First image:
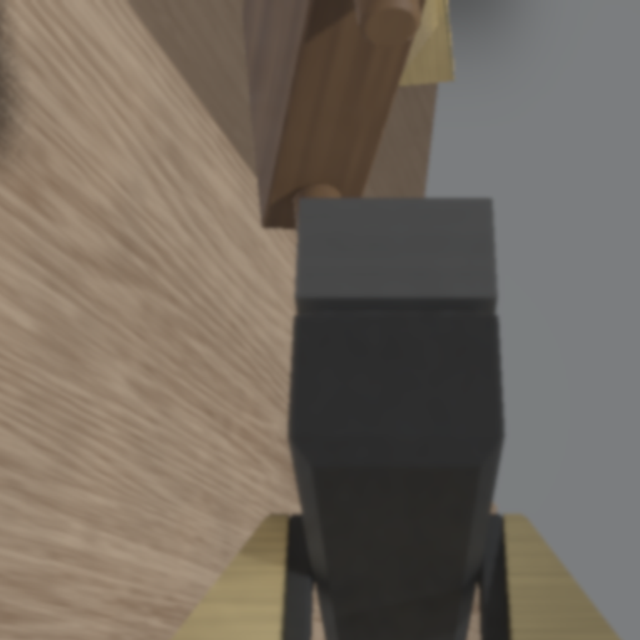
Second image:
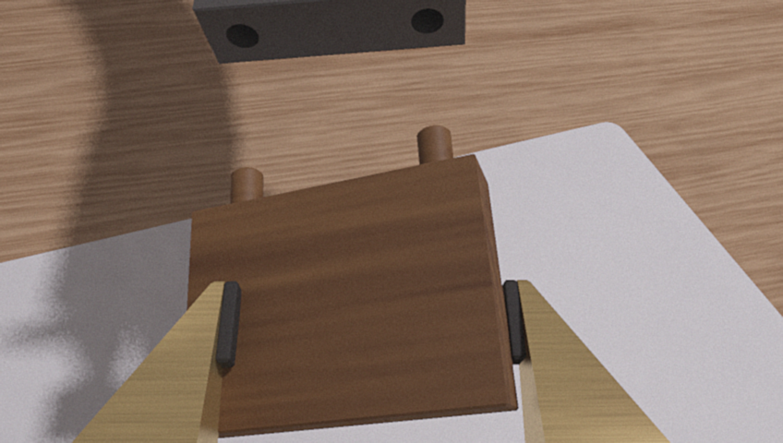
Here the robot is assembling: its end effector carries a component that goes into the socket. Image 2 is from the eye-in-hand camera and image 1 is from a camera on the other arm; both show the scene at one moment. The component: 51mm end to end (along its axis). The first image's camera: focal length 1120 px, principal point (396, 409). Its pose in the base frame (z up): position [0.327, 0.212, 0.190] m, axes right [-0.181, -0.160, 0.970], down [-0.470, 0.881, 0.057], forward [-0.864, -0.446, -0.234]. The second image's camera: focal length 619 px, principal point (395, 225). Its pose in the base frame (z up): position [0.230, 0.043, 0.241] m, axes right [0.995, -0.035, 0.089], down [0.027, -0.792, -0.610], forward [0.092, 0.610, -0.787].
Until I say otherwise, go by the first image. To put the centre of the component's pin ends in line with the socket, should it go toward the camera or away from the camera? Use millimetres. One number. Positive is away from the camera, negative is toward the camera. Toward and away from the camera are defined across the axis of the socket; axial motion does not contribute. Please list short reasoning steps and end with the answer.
The first image: leading end at (352, 154), socket at (396, 366)
The second image: leading end at (336, 153), socket at (334, 28)
Let g be the gap along the axis, d the offset away from the first image's camera, and s the offset to the right in the first image
s ≈ -5.0 mm
In the first image it looks 24.5 mm out along the axis: 0.86 g - 0.51 d - 0.01 s = 24.5
In the second image it looks 1.4 mm across the axis (right is positive): -0.97 d - 0.23 s = 1.4
Solving: g = 28.3 mm, d = -0.3 mm
Answer: 0.3
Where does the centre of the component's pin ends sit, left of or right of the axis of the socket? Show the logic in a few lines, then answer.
Leading end at (352, 154), socket at (396, 366)
Gap along the axis ≈ 28.3 mm
Pushed straight in, it lands at (347, 364)
Its miss has a component of 48.2 px left
Scale that way ≈ 9.6 px/mm
Offset = 48.2 / 9.6 = 5.0 mm
Answer: Left
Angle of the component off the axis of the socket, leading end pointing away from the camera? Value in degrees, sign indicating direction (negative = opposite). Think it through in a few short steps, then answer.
Leading end at (352, 154)
20 mm back along its center line: (335, 26)
If it were straight, that would be at (355, 30)
The difference has a component of 4.4 px toward the camera
At about 6.25 px/mm, that's 4.4 / 6.25 = 0.7 mm
Its rear end leans asin(0.7 / 20) = 2° that way, so its leading end points away from the camera
Answer: 2
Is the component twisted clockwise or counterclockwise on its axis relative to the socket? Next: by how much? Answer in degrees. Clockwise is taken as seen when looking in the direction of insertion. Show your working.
Across its leading end, its midline runs from (326, 153) to (378, 155)
Matched to the socket, that would run from (326, 157) to (379, 151)
So it's rolled about 13° counterclockwise
Answer: Counterclockwise, 13 deg
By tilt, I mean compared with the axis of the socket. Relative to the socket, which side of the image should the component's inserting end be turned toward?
Left
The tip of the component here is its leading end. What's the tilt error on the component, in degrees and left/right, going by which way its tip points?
7° right
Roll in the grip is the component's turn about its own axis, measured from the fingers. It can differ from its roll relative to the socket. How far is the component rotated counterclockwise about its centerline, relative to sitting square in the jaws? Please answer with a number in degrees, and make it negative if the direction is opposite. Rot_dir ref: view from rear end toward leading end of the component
20
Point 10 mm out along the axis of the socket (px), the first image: (396, 286)
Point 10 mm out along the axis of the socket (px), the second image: (332, 64)
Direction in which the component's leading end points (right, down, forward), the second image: [-0.07, -0.93, 0.36]
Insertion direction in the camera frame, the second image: [-0.02, -0.88, 0.47]
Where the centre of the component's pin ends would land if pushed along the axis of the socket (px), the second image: (339, 46)
